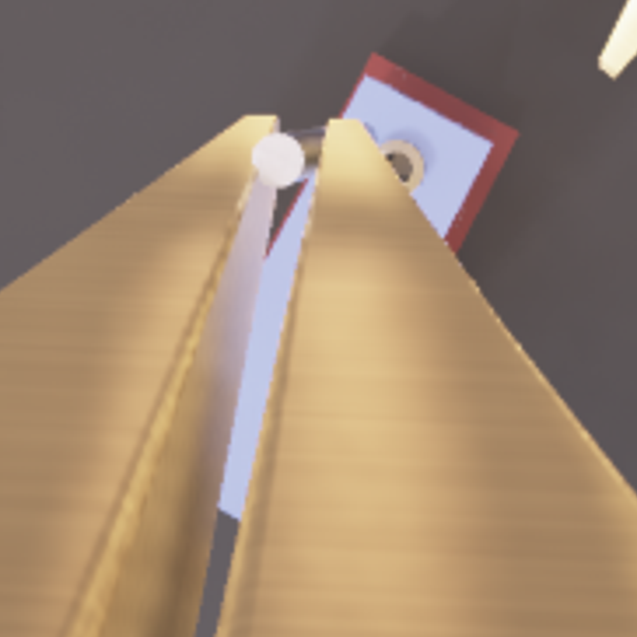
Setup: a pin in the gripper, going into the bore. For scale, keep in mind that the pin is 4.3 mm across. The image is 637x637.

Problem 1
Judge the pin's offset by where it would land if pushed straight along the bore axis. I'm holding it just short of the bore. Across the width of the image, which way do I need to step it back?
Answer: To the right.
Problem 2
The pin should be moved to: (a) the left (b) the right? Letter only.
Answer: b
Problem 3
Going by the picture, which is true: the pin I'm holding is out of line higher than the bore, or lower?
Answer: higher
